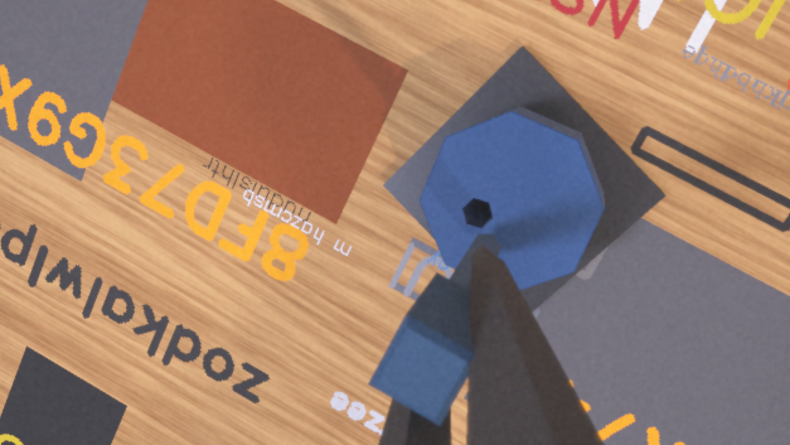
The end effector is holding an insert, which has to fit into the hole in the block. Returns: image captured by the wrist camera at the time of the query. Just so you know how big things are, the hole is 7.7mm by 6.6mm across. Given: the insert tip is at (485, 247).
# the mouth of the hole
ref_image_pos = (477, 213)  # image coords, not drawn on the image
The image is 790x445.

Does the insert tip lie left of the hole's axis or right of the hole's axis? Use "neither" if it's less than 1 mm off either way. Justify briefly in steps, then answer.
Tip at (485, 247), hole at (477, 213)
Gap along the axis ≈ 6.4 mm
Pushed straight in, it lands at (490, 241)
Its miss has a component of 12.6 px right
Scale that way ≈ 4.13 px/mm
Offset = 12.6 / 4.13 = 3.1 mm
Final answer: right
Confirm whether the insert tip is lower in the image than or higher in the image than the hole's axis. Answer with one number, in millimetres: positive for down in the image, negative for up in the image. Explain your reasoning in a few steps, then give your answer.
Tip at (485, 247), hole at (477, 213)
Gap along the axis ≈ 6.4 mm
Pushed straight in, it lands at (490, 241)
Its miss has a component of 27.6 px down in the image
Scale that way ≈ 4.09 px/mm
Offset = 27.6 / 4.09 = 6.7 mm
Final answer: +6.7
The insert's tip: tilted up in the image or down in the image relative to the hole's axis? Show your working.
Tip at (485, 247)
50 mm back along its center line: (456, 304)
If it were straight, that would be at (439, 318)
The difference has a component of 15.1 px up in the image
At about 5.87 px/mm, that's 15.1 / 5.87 = 2.6 mm
Its tail end leans asin(2.6 / 50) = 3° that way, so its tip points down in the image
Final answer: down
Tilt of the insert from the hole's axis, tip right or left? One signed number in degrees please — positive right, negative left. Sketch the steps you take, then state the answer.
Tip at (485, 247)
50 mm back along its center line: (456, 304)
If it were straight, that would be at (439, 318)
The difference has a component of 17.4 px right
At about 6.0 px/mm, that's 17.4 / 6.0 = 2.9 mm
Its tail end leans asin(2.9 / 50) = 3° that way, so its tip points left
Final answer: -3
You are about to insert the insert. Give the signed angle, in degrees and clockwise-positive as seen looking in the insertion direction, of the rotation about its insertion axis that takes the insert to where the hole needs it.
+18°
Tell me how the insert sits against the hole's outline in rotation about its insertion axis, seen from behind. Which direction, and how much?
Counterclockwise, 18 degrees
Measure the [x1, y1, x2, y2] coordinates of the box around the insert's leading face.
[471, 234, 500, 261]
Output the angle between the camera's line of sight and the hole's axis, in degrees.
14
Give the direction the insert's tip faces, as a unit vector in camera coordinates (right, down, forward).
[0.13, -0.11, 0.98]
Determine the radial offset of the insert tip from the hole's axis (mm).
7.4
